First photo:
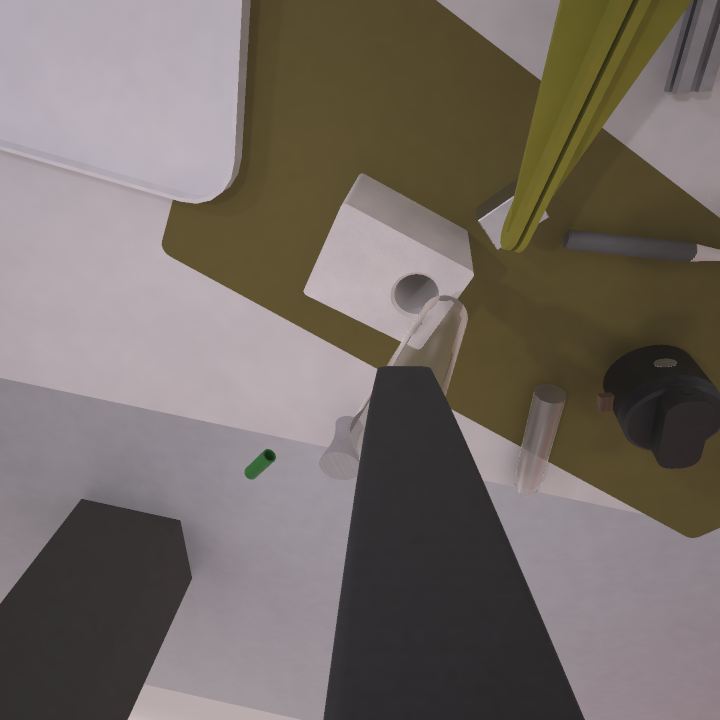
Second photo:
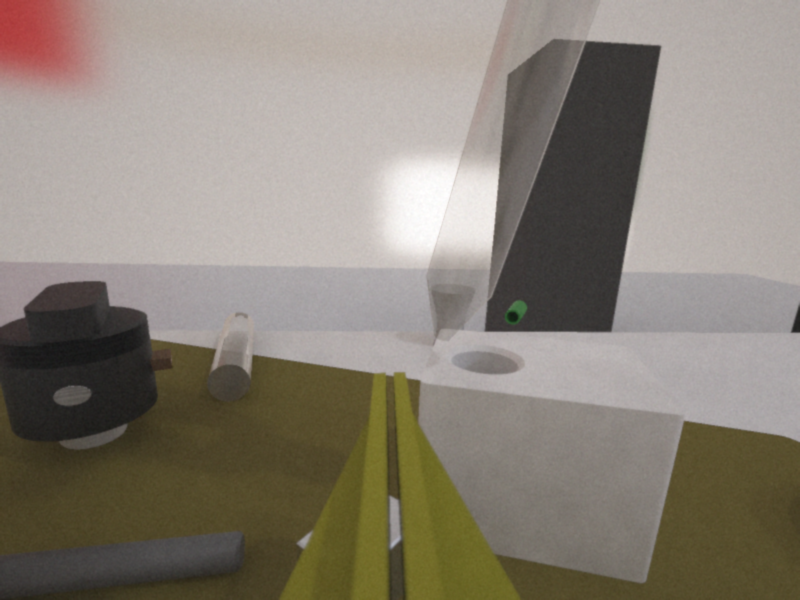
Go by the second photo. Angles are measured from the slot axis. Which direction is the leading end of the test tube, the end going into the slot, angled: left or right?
left

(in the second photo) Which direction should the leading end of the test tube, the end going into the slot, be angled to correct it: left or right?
right

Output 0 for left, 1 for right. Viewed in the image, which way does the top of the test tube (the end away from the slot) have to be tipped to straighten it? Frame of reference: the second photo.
0

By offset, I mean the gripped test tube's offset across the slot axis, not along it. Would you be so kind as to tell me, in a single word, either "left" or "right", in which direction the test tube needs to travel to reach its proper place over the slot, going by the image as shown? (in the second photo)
right

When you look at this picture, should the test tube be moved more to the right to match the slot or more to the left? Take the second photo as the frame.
right

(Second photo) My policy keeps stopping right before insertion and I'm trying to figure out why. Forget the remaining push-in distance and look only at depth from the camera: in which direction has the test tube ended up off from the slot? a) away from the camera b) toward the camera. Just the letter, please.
b

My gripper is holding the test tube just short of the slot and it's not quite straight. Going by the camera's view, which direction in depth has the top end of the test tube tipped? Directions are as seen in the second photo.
Toward the camera

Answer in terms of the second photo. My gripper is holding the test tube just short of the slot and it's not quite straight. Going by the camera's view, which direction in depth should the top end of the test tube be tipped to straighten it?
Away from the camera
